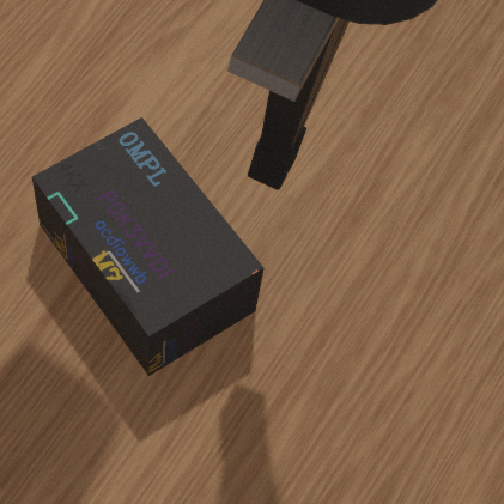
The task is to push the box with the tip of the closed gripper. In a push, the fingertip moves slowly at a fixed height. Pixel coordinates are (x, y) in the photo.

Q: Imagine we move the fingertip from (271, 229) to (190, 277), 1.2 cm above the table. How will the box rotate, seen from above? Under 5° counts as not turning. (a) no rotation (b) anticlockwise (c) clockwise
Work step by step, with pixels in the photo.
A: In the photo, it goes mostly left.
The center of mass is at (145, 244). Projected to the push's height, it's at (145, 250).
The push's line passes below the center of mass.
Pushing left, below the center of mass, turns it clockwise.
Answer: c
